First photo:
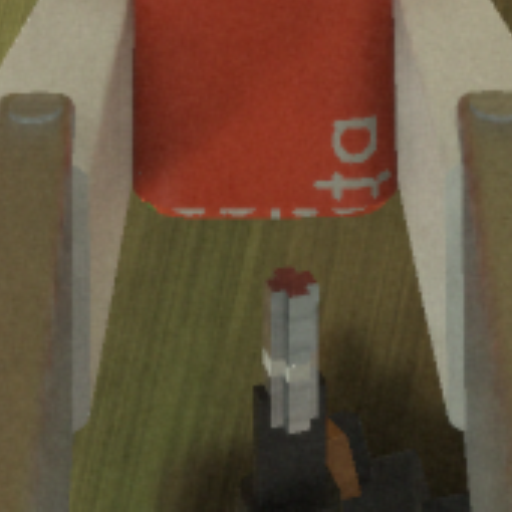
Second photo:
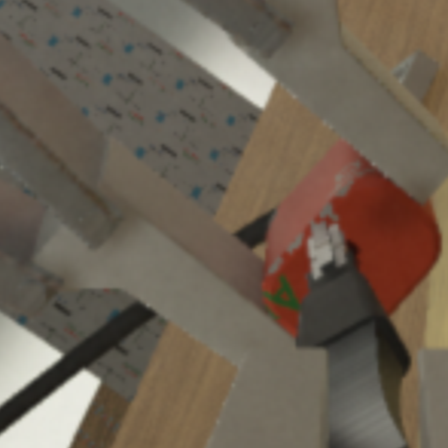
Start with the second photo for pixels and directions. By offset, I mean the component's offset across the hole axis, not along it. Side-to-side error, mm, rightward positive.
-2.7 mm
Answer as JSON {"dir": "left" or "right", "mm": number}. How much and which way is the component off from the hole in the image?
{"dir": "left", "mm": 2.7}
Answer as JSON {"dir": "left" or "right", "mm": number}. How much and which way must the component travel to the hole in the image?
{"dir": "right", "mm": 2.7}
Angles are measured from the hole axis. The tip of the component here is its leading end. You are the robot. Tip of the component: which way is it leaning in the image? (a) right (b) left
b
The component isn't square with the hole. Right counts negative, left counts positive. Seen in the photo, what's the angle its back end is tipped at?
-4°
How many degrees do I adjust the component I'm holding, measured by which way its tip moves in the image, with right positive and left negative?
4°
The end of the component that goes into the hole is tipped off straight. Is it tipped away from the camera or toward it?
toward
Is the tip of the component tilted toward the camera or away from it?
toward
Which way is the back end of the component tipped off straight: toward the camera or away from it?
The back end is tipped away from the camera.
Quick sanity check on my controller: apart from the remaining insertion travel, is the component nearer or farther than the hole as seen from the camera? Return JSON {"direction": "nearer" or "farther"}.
{"direction": "nearer"}
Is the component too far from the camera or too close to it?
Too close to the camera, by 5.8 mm.
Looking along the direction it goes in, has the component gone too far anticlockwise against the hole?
No
